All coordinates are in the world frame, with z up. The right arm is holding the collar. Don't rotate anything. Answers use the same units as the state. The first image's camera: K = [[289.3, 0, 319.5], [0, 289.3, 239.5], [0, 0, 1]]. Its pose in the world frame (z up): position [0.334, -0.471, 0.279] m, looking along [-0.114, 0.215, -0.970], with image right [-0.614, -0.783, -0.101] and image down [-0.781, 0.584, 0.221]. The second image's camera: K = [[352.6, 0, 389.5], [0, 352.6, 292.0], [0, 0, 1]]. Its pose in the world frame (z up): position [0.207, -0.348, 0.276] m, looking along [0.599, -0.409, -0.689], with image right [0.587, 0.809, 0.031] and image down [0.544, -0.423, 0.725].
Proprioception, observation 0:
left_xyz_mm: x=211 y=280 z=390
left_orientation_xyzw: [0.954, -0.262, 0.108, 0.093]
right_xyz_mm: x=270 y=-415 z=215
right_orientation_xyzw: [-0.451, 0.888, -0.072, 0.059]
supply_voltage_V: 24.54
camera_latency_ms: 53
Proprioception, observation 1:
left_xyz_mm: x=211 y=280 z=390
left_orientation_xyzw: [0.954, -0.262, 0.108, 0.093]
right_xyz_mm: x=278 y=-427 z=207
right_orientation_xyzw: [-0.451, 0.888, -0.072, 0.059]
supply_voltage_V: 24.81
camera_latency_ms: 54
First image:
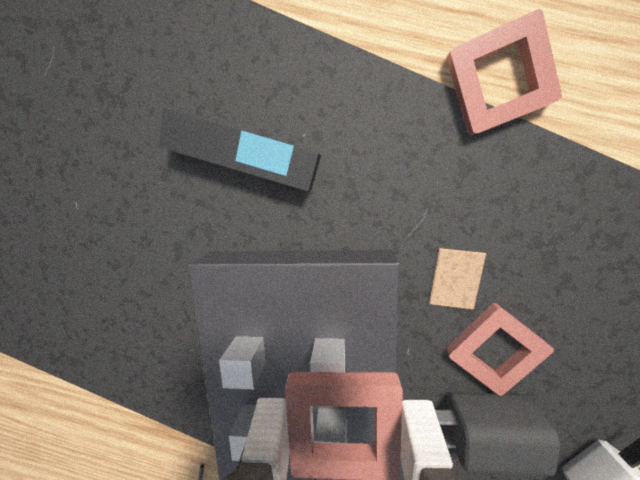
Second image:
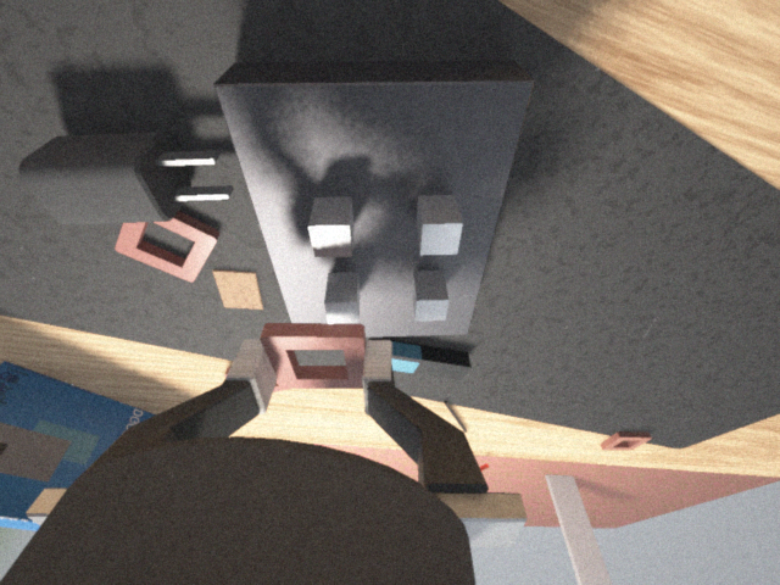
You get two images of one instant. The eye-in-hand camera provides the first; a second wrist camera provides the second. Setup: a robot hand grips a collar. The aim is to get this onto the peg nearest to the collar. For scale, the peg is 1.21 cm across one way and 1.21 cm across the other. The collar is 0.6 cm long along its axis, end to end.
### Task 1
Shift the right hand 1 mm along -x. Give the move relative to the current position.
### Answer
x=-1 y=0 z=0
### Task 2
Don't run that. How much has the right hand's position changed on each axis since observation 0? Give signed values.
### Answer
x=8 y=-12 z=-8
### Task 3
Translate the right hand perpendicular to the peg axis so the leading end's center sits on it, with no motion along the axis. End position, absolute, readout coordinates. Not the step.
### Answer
x=282 y=-422 z=207
